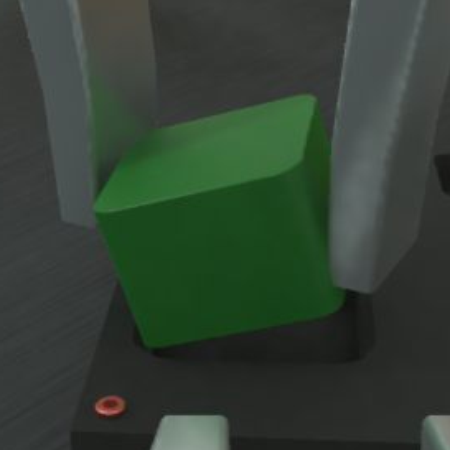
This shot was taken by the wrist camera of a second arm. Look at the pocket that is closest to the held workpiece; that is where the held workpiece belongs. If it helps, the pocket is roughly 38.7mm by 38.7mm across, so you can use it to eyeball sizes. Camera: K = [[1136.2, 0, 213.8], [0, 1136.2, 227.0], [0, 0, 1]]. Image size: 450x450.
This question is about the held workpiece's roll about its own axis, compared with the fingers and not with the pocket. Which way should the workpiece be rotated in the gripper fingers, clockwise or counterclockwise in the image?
Clockwise
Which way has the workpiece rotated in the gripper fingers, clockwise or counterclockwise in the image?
Counterclockwise
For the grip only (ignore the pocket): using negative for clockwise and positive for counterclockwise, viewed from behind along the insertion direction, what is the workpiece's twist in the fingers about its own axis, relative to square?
20°
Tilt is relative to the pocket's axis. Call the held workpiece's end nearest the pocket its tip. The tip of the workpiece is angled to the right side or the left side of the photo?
It is angled to the right side.
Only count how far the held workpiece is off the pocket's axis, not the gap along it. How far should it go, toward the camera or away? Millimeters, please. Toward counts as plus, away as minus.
-7 mm
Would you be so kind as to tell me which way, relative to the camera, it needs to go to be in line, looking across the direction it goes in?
Away from the camera
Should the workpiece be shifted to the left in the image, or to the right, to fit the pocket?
It should be shifted to the right.
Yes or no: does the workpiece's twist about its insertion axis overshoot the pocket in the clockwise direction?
Yes
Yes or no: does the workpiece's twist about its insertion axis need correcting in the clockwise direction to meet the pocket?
No
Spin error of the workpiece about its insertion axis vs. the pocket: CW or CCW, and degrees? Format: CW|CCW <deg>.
CW 5
